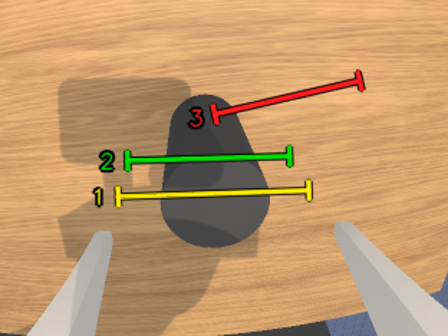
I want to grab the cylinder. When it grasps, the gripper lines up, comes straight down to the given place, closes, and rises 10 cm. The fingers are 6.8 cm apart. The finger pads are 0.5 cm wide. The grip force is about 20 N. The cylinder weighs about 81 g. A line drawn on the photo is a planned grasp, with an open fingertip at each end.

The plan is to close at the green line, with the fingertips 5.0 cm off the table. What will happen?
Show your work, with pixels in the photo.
Open fingertips: (127, 160) and (289, 156)
Way in: clear.
The fingers overlap it by 3.0 cm from their tips.
Width at the pads: 3.7 cm
Once gripped, the pads press on it head-on.
Weight: about 81 g
Center of mass: (209, 157), 0.4 cm horizontally from the middle of where it's gripped
The pads can hold that.
Answer: It's held firmly, and lifts cleanly.
